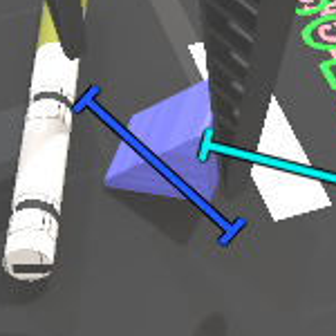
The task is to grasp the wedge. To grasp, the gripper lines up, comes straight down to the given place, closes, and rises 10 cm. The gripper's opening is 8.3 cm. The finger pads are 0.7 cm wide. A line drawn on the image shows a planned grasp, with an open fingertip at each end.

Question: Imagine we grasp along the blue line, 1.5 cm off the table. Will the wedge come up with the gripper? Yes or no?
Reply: No
